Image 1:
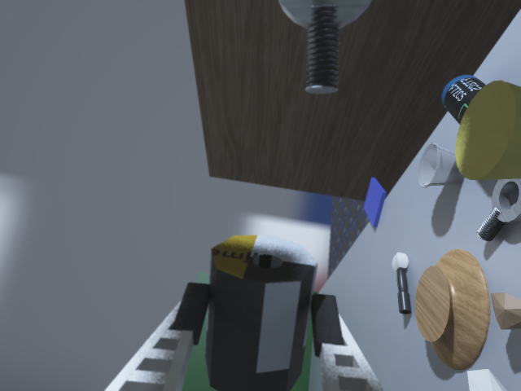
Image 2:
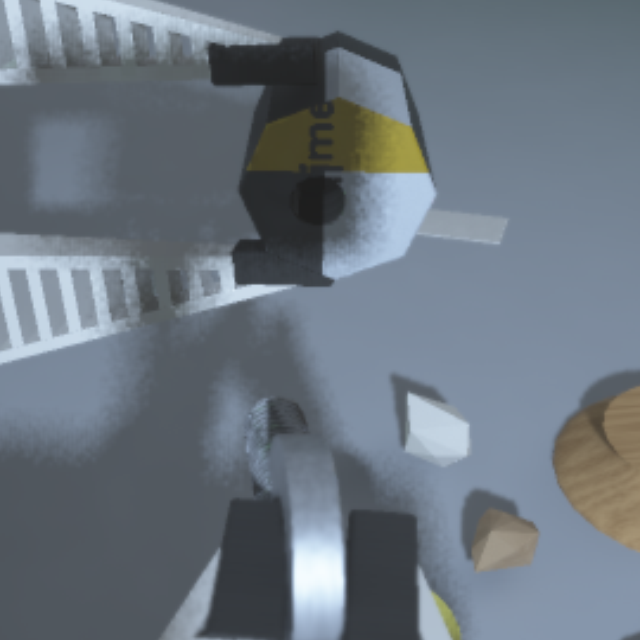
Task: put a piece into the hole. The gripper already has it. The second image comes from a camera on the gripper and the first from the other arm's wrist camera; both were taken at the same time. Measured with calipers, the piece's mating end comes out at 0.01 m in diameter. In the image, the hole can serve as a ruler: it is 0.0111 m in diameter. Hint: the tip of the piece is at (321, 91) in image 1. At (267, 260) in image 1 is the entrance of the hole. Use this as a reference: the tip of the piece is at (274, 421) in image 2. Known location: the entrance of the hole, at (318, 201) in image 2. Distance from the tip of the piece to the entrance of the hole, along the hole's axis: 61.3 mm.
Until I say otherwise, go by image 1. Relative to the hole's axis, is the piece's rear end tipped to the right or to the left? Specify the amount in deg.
left, 5°
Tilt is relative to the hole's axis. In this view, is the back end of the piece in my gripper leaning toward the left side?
Yes
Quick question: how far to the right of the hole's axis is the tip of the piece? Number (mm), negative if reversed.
11.1
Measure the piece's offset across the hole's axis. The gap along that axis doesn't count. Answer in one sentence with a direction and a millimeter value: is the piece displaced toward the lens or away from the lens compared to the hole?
It is displaced 6.3 mm toward the lens.
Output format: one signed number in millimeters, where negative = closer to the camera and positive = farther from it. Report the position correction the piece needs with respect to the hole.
6.3
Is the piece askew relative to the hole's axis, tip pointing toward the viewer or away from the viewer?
toward
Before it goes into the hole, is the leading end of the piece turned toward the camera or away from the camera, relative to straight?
toward
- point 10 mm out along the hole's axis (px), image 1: (270, 235)
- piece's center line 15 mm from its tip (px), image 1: (323, 38)
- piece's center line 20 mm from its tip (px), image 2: (289, 494)
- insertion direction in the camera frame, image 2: [0.00, -0.44, 0.90]
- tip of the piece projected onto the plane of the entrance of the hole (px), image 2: (288, 249)
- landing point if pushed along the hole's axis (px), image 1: (297, 272)
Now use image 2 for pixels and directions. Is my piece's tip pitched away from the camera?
Yes.
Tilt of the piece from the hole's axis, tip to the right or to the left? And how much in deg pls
left, 9°
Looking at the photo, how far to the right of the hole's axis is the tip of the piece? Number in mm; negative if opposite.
-5.6
